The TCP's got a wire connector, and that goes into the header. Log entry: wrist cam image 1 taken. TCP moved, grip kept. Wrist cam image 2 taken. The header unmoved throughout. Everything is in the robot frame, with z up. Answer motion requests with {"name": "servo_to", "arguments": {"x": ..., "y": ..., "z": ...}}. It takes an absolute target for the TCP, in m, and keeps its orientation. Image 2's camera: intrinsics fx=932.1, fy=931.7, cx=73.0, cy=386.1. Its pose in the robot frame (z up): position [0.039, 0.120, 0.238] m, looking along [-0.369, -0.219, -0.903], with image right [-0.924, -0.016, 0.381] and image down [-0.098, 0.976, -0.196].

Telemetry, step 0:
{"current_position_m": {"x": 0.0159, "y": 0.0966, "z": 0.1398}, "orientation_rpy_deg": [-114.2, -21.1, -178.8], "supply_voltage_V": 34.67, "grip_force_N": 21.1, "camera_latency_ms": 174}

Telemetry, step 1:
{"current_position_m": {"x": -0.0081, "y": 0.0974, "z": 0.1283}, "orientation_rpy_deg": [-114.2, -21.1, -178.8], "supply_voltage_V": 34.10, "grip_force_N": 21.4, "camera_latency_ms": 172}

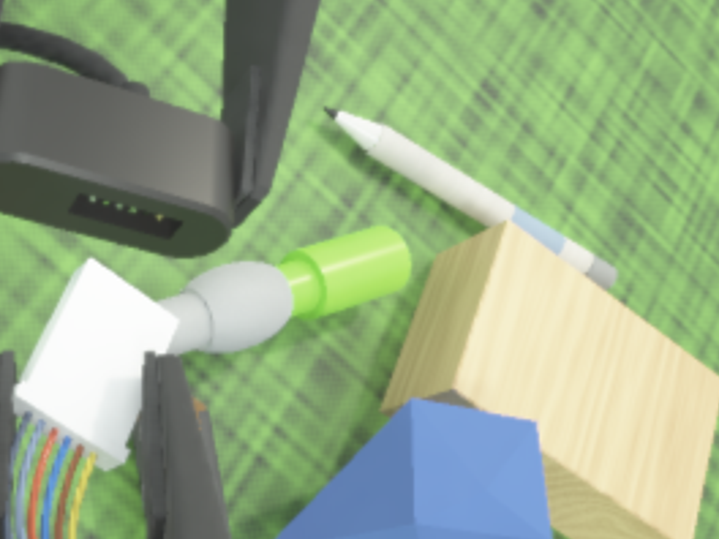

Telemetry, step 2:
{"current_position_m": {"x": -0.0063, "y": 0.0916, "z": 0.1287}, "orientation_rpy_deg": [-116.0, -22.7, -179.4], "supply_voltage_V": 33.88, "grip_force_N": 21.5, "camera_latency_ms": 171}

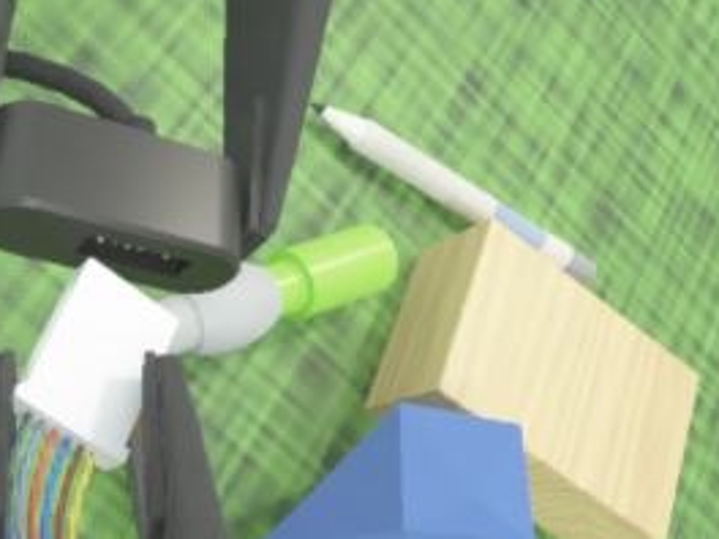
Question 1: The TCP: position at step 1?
{"x": -0.0081, "y": 0.0974, "z": 0.1283}
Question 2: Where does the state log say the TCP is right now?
{"x": -0.0063, "y": 0.0916, "z": 0.1287}
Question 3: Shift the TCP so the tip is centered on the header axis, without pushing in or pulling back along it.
{"name": "servo_to", "arguments": {"x": -0.0063, "y": 0.0914, "z": 0.1303}}
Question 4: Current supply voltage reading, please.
33.88 V
